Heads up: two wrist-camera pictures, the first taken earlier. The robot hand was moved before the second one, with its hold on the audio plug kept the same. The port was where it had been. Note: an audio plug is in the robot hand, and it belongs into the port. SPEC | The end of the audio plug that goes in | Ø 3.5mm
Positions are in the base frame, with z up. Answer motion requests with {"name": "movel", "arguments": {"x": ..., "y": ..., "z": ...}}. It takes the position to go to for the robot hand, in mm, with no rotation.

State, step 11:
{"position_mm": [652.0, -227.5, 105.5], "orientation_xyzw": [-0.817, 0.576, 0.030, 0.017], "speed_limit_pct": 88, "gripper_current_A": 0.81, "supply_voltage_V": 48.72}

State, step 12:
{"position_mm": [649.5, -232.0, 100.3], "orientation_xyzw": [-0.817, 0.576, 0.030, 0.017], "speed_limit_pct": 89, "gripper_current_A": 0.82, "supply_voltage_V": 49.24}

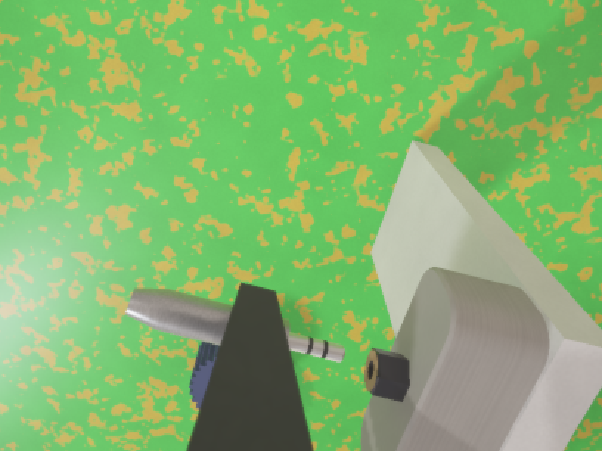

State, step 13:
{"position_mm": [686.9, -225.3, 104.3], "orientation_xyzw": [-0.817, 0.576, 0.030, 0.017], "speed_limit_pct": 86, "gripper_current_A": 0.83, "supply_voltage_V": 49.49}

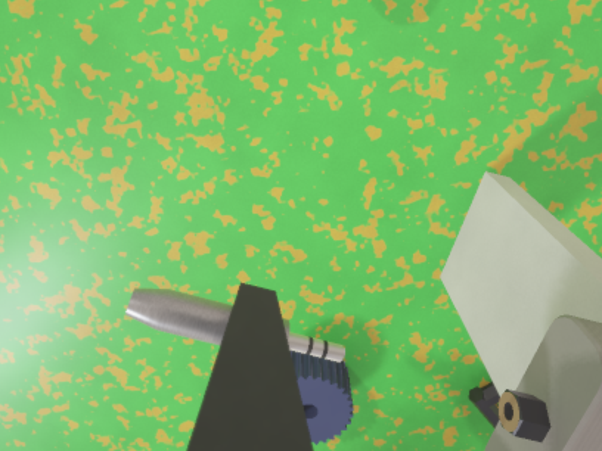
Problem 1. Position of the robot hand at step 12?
[649.5, -232.0, 100.3]
